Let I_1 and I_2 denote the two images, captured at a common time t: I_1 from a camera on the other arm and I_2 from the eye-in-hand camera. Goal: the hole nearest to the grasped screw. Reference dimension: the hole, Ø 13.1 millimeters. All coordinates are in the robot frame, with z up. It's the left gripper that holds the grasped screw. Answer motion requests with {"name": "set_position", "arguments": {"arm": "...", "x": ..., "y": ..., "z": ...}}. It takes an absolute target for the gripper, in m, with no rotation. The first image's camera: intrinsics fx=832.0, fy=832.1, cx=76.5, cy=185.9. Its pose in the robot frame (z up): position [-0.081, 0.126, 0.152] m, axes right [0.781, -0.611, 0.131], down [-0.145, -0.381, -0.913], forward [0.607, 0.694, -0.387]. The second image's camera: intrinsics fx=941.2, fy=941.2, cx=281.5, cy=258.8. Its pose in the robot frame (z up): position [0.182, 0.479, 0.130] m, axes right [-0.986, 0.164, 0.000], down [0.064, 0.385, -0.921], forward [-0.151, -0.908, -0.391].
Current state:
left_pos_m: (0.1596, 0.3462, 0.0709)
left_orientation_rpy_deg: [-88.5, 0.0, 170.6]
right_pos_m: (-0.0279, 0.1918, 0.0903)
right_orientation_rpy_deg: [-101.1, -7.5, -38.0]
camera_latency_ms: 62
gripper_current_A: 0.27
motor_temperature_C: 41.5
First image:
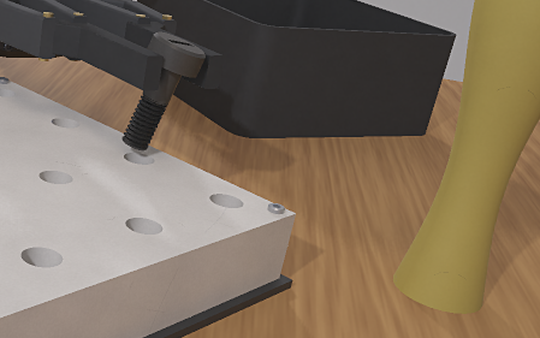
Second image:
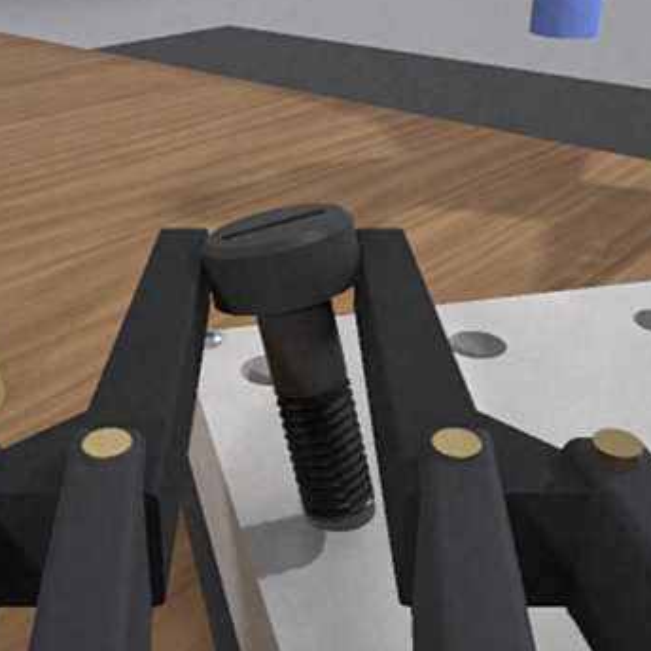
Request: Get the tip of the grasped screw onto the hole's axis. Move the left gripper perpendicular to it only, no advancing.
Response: {"name": "set_position", "arguments": {"arm": "left", "x": 0.1588, "y": 0.3412, "z": 0.0709}}

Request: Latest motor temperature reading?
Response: 41.5 C

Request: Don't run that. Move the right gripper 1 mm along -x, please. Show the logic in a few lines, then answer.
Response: Now at (-0.0279, 0.1918, 0.0903)
Move by (-0.0010, 0.0000, 0.0000)
x: -0.0279 - 0.0010 = -0.0289
y: 0.1918 + 0.0000 = 0.1918
z: 0.0903 + 0.0000 = 0.0903
So: {"name": "set_position", "arguments": {"arm": "right", "x": -0.0289, "y": 0.1918, "z": 0.0903}}
